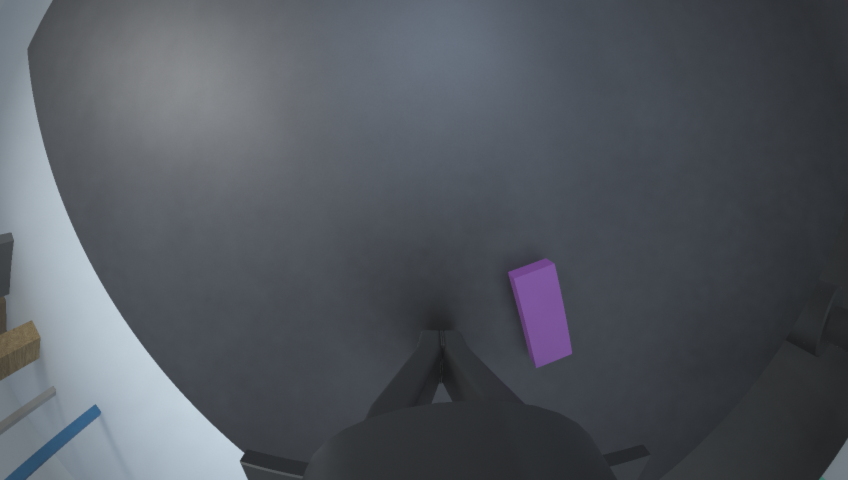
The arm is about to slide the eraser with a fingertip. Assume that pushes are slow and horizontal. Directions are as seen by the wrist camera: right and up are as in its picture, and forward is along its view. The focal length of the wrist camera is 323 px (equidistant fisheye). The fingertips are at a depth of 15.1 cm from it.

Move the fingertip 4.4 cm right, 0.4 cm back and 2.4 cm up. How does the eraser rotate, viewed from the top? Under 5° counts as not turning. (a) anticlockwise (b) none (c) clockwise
c

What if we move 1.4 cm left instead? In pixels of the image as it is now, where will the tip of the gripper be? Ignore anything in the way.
(412, 349)

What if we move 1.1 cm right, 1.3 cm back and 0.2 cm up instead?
(466, 354)

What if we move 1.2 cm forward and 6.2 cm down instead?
(437, 438)

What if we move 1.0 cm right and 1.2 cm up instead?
(461, 326)

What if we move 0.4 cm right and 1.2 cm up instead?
(448, 326)
